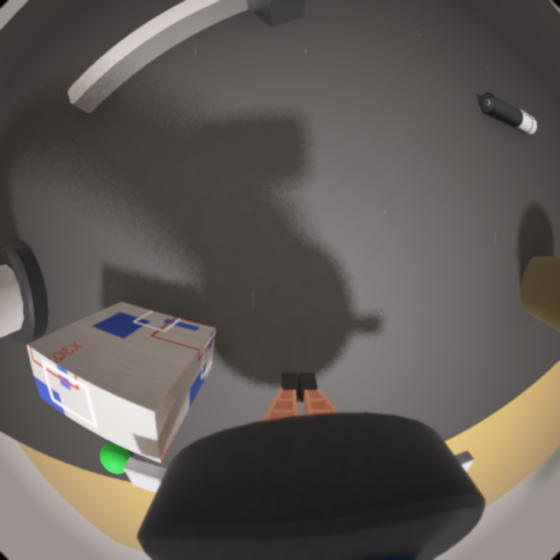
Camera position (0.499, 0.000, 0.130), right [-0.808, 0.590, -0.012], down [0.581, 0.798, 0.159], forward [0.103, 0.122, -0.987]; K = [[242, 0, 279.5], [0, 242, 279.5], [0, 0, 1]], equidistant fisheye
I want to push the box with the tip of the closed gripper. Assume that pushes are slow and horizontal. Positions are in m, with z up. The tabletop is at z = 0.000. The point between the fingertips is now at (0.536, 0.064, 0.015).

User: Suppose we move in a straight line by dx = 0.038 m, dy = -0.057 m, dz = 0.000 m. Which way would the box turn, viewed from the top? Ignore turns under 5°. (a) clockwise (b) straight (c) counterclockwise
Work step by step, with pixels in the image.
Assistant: The push goes from (297, 378) to (180, 335).
In the image, it goes mostly left.
The center of mass is at (130, 362). Projected to the push's height, it's at (152, 344).
The push's line passes above the center of mass.
Pushing left, above the center of mass, turns it counterclockwise.
Answer: c
